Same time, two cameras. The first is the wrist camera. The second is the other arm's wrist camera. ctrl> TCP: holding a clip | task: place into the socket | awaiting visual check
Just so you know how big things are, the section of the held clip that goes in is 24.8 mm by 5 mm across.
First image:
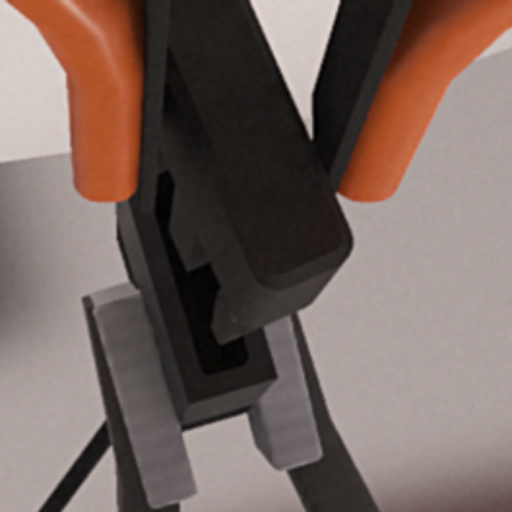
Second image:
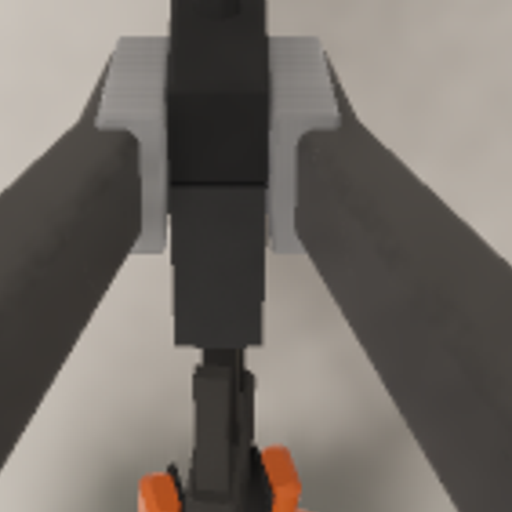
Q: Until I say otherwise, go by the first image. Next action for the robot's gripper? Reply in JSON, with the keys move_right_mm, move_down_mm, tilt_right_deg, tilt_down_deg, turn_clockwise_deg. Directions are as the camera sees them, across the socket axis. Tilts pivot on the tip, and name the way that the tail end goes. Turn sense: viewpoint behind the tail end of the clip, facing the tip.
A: {"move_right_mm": 0.4, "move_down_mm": 0.0, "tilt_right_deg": 0, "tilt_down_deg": 0, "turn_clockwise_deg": 7}
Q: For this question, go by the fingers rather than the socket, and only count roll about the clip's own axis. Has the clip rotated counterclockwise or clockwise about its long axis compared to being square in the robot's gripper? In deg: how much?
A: 24° counterclockwise
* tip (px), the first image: [199, 242]
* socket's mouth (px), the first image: [196, 266]
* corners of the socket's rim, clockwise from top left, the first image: [141, 169], [189, 155], [251, 363], [203, 377]
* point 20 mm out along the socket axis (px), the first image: [207, 223]
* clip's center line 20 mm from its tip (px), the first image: [211, 190]
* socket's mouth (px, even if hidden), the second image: [218, 261]
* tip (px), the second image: [221, 319]
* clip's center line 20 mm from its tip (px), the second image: [221, 407]
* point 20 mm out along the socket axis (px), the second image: [218, 358]
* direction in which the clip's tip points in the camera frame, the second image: [0.00, -0.80, -0.60]
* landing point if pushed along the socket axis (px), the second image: [221, 261]
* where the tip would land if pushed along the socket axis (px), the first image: [193, 266]
